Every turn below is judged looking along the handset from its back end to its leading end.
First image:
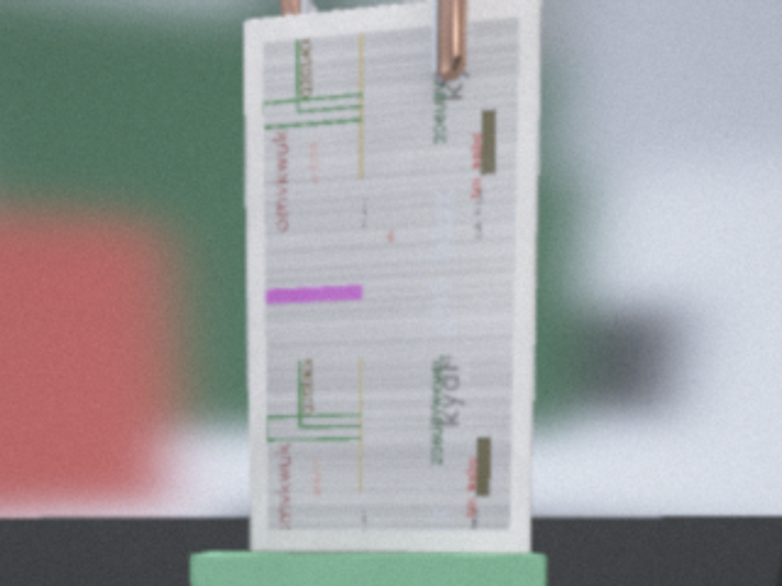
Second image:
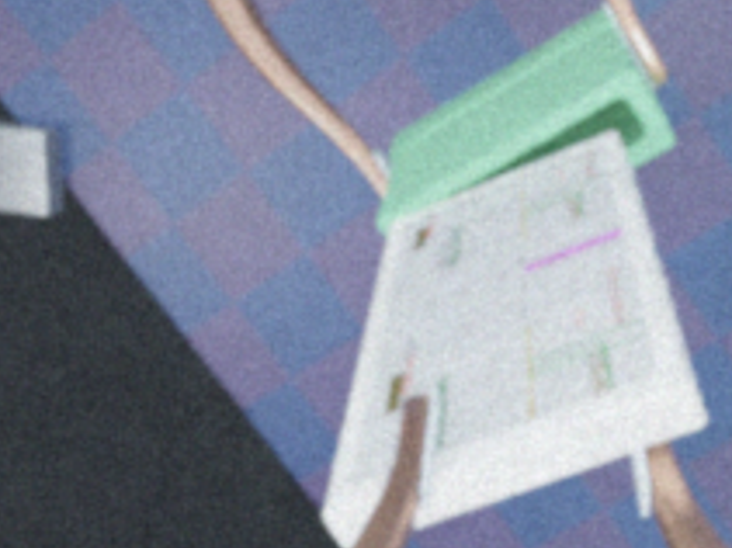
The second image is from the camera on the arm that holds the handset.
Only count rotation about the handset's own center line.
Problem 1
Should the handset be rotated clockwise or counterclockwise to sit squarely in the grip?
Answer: clockwise
